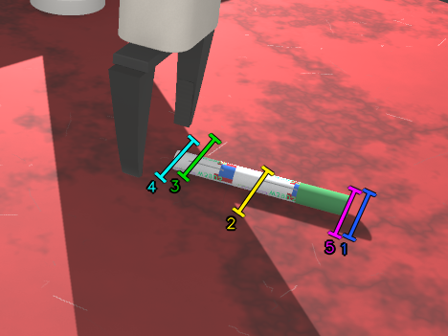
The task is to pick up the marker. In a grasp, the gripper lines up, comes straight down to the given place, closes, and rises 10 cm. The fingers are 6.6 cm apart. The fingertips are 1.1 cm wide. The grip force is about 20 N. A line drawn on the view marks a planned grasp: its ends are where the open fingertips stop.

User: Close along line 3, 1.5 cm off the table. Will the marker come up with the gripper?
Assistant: No.
